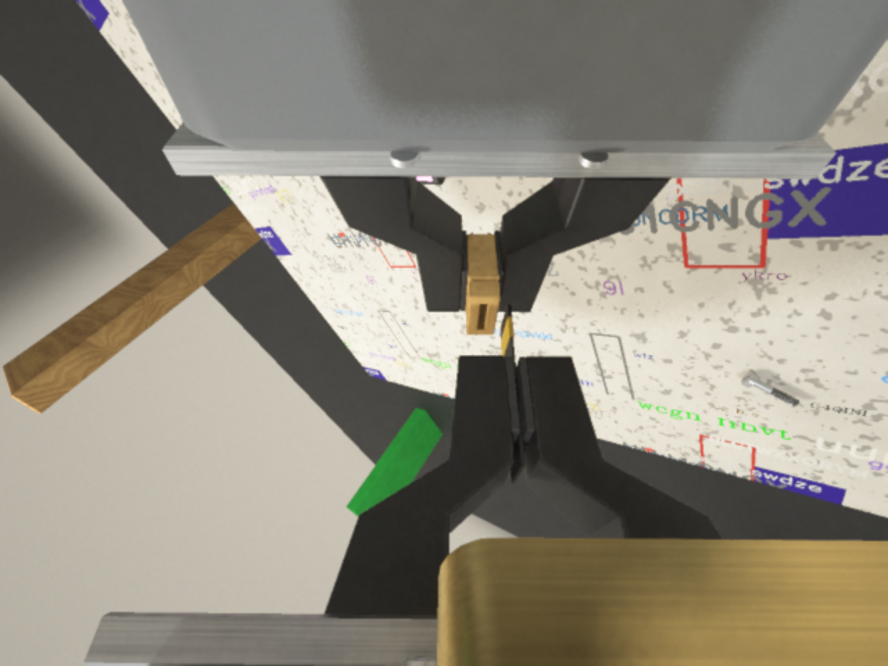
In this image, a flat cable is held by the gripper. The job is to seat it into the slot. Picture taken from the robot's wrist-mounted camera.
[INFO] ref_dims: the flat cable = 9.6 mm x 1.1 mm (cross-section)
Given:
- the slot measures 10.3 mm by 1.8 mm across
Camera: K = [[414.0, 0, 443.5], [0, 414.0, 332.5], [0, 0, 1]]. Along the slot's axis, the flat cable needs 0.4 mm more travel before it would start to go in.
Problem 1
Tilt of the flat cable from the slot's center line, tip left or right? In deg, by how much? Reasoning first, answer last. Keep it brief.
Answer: Tip at (505, 317)
30 mm back along its center line: (514, 426)
If it were straight, that would be at (516, 430)
The difference has a component of 2.4 px left
At about 4.86 px/mm, that's 2.4 / 4.86 = 0.5 mm
Its back end leans asin(0.5 / 30) = 1° that way, so its tip points right
So: 1° right
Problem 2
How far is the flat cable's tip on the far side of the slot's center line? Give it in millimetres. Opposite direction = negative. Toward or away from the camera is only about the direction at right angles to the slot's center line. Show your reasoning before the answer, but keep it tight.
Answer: Tip at (505, 317), slot at (482, 317)
Gap along the axis ≈ 0.4 mm
Pushed straight in, it lands at (505, 315)
Its miss has a component of 0.1 px closer to the camera
Scale that way ≈ 2.4 px/mm
Offset = 0.1 / 2.4 = 0.0 mm
So: 0.0
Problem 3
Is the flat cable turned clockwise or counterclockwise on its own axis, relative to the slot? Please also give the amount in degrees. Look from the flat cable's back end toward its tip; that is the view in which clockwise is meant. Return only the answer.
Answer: 4° clockwise
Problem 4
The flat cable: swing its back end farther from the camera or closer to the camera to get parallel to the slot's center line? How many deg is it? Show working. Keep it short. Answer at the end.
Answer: Tip at (505, 317)
30 mm back along its center line: (514, 426)
If it were straight, that would be at (516, 430)
The difference has a component of 3.4 px closer to the camera
At about 1.86 px/mm, that's 3.4 / 1.86 = 1.8 mm
Its back end leans asin(1.8 / 30) = 3° that way, so its tip points farther from the camera
So: 3° farther
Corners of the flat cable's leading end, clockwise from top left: (506, 304), (511, 304), (504, 329), (499, 328)
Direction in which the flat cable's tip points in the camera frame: [0.03, -0.78, 0.62]
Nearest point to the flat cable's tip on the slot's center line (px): (482, 319)
